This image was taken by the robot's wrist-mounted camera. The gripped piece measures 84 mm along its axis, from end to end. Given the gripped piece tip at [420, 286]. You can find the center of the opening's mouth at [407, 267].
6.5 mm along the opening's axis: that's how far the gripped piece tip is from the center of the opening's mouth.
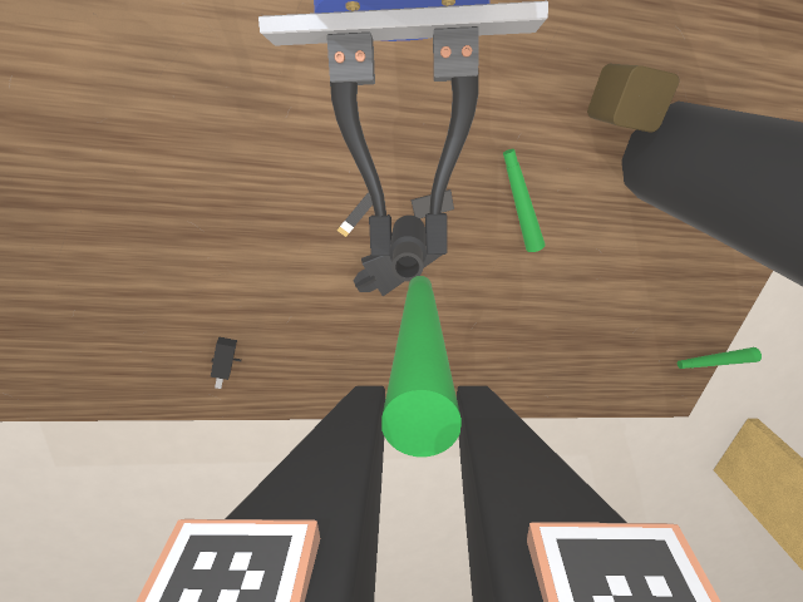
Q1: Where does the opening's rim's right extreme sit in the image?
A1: [419, 267]
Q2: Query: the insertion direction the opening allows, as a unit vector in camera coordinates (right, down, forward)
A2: [0.03, -0.48, 0.88]
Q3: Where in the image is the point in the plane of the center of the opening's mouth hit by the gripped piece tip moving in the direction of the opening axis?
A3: [420, 278]
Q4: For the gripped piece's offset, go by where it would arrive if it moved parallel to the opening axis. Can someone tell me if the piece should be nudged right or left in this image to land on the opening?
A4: It should be nudged left.
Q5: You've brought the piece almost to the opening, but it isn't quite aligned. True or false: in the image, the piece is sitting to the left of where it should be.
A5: False
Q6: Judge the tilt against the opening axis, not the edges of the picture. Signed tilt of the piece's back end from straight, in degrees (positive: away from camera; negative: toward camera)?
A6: -8.0°
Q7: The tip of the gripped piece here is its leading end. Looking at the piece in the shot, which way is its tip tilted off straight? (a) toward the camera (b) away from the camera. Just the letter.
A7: b
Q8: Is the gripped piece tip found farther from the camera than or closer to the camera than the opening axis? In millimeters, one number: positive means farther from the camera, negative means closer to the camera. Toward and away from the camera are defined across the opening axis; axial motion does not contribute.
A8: +5
